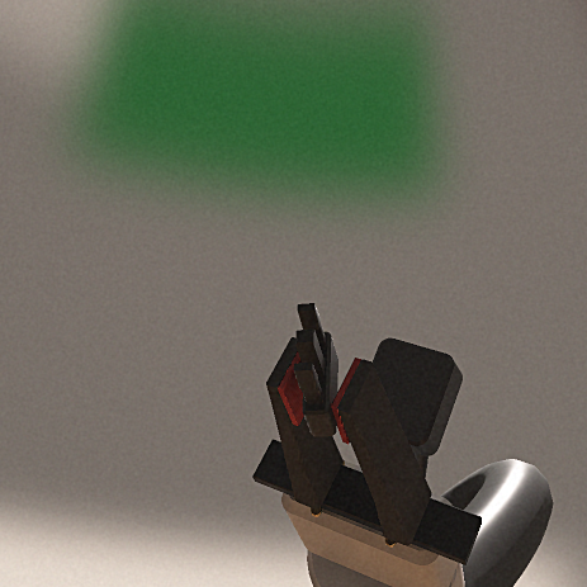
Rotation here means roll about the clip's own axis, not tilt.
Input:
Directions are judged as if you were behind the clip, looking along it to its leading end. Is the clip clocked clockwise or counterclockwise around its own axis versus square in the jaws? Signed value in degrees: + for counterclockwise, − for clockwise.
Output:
-24.0

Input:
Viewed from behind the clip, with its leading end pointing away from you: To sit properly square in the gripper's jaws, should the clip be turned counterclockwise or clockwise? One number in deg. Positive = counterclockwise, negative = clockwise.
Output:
24.0

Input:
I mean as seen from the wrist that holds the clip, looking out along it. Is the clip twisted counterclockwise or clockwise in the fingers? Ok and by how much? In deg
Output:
clockwise, 24.0°
